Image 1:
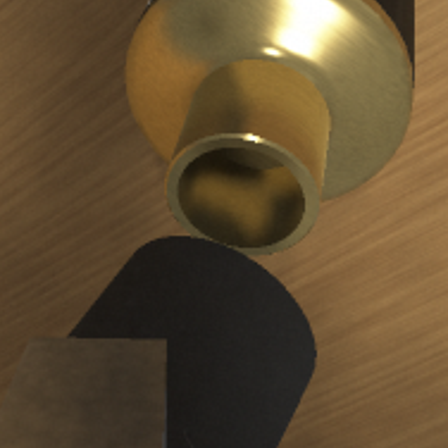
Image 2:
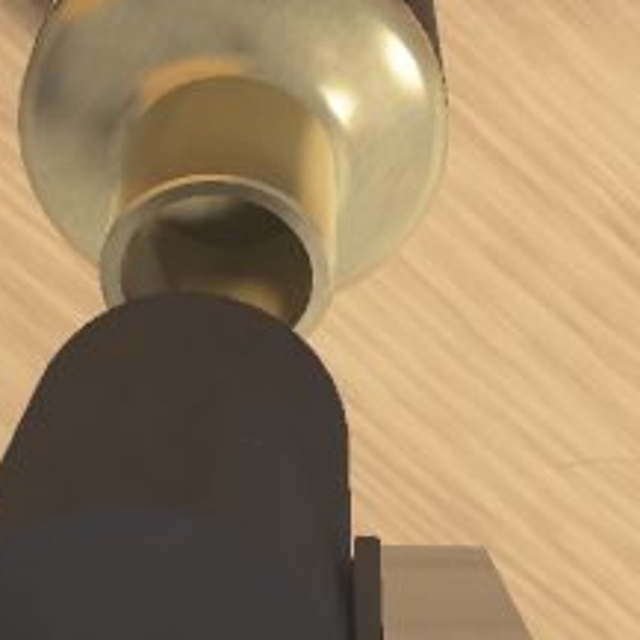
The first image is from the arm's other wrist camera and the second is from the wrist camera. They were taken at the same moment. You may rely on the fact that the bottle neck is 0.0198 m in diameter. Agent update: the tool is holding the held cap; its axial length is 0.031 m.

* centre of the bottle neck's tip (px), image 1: x=240, y=199
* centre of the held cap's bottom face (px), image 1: x=216, y=321
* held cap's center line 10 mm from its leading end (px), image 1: x=173, y=388
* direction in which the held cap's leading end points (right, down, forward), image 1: [0.43, -0.47, 0.77]
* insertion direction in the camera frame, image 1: [0.17, -0.52, 0.84]
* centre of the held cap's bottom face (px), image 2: x=187, y=446
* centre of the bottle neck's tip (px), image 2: x=216, y=279
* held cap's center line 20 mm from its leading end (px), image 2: x=154, y=601
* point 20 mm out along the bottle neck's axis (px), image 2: x=196, y=445
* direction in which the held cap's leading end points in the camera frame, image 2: [0.00, -0.11, 0.99]
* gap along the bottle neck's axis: 2.0 cm
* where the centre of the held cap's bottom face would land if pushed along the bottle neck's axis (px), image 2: x=208, y=284
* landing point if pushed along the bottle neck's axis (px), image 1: x=244, y=204
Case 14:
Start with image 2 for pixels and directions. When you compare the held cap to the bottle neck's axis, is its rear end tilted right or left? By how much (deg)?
left, 2.1°
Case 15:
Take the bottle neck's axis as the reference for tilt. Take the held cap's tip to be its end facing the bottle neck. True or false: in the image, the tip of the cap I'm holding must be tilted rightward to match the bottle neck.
False
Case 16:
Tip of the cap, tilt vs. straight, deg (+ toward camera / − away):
-15.5°
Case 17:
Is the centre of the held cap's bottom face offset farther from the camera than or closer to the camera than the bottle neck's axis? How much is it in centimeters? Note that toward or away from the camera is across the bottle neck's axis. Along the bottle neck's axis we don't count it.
farther, 0.1 cm
